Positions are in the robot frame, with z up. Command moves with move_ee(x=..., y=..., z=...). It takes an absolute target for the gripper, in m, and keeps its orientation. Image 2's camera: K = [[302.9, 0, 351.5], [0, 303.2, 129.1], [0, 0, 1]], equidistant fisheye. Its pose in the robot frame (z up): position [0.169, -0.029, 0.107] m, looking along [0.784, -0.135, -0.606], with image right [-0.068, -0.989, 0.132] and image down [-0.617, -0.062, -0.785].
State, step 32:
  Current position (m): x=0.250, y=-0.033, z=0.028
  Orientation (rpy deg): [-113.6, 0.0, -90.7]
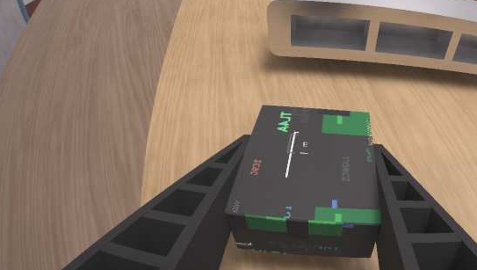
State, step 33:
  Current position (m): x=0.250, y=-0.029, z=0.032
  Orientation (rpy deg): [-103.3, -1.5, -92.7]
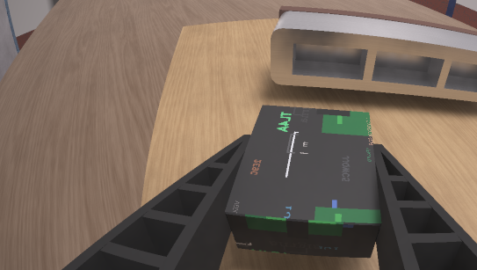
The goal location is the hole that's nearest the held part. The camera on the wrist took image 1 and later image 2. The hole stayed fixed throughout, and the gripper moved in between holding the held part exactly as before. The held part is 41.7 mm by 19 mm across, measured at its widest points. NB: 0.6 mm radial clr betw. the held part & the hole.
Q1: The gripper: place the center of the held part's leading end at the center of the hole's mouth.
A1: move_ee(x=0.315, y=-0.035, z=0.031)
